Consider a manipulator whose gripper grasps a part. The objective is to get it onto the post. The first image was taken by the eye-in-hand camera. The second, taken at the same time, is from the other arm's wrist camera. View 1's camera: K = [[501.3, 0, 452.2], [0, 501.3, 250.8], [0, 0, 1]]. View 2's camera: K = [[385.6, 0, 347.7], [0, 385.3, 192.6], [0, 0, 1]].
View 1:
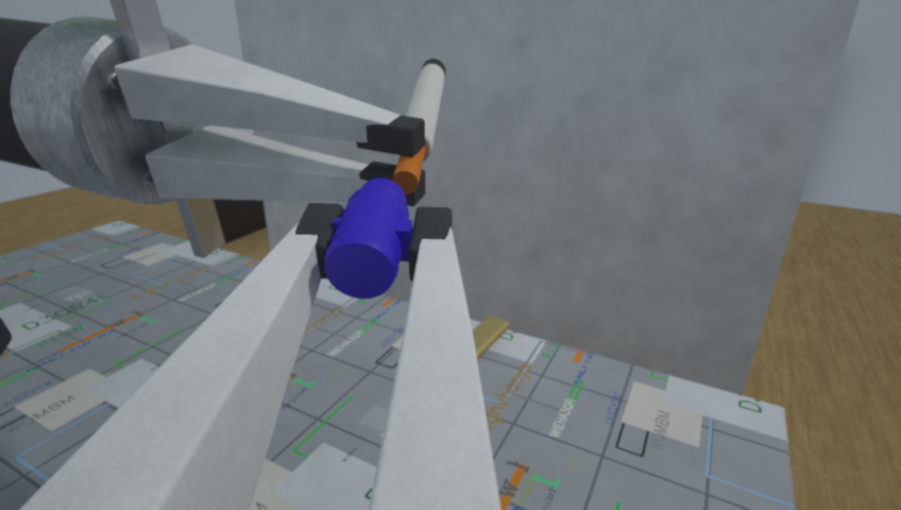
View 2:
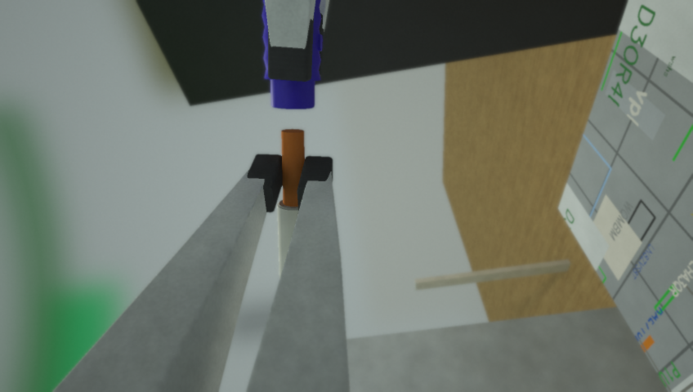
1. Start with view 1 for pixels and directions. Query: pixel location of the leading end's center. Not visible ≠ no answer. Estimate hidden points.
(382, 199)
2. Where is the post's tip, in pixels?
(405, 182)
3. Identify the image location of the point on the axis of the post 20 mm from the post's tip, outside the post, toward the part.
(396, 218)
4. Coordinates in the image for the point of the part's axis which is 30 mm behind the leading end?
(362, 263)
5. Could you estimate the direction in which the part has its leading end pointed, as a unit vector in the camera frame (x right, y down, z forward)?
[0.03, -0.57, 0.82]
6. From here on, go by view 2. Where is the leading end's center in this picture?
(293, 107)
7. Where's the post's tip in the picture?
(292, 130)
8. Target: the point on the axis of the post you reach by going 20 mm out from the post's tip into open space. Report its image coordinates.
(291, 65)
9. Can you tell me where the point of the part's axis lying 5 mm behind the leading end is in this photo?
(292, 89)
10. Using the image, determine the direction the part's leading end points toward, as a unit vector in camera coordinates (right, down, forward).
[-0.03, 0.95, 0.32]
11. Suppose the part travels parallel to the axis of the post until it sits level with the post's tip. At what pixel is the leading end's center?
(293, 133)
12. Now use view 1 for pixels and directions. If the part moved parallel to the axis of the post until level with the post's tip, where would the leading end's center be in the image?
(386, 185)
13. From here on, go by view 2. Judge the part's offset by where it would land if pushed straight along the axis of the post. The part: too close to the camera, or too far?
Too close
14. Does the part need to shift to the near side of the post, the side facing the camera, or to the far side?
far
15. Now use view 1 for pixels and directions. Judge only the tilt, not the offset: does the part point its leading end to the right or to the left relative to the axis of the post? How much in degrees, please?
Left, 0.2°
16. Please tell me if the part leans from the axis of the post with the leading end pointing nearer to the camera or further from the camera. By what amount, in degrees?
Nearer, 0.1°
